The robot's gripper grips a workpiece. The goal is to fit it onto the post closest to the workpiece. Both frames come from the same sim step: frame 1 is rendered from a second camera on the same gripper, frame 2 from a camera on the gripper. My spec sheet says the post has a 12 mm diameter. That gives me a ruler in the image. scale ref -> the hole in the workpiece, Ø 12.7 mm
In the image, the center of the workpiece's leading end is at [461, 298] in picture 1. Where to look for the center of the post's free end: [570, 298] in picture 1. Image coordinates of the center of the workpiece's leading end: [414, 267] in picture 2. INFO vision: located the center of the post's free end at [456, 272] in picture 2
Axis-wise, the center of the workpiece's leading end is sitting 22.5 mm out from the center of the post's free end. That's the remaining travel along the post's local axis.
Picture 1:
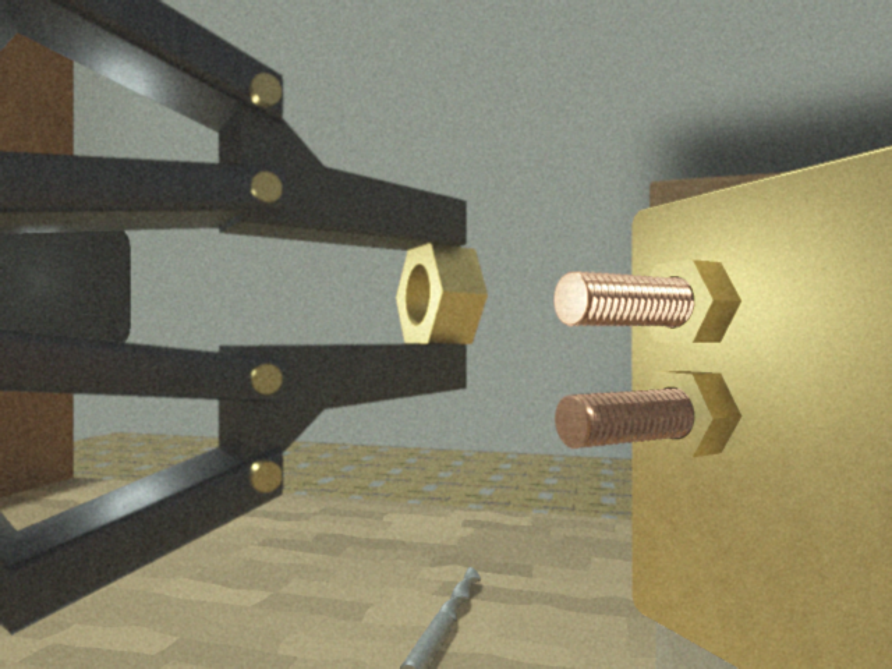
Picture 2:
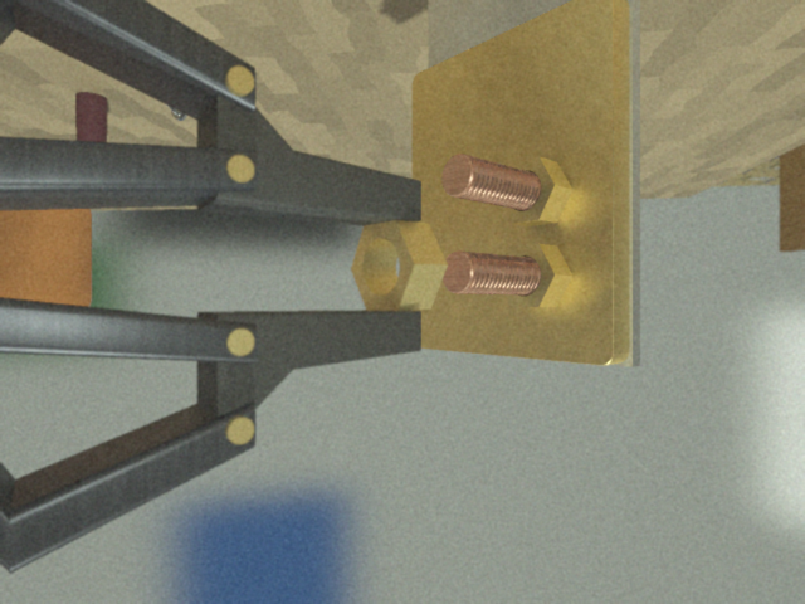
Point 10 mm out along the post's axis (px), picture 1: [531, 297]
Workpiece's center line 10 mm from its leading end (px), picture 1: [418, 294]
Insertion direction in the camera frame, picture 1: [0.89, 0.00, 0.45]
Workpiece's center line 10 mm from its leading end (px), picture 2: [381, 266]
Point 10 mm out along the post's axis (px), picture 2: [429, 270]
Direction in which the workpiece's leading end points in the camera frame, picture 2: [0.75, -0.04, 0.66]
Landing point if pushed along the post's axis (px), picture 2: [477, 271]
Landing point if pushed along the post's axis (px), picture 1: [549, 300]
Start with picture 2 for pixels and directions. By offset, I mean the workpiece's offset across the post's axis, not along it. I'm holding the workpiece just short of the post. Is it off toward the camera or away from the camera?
It's off toward the camera.
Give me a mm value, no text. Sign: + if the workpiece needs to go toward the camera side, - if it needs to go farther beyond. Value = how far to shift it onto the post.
-7.5
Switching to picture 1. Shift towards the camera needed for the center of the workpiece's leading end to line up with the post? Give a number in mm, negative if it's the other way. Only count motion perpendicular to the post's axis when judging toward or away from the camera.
+7.5
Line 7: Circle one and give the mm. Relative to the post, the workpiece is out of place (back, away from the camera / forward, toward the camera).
Back, away from the camera, 7.5 mm
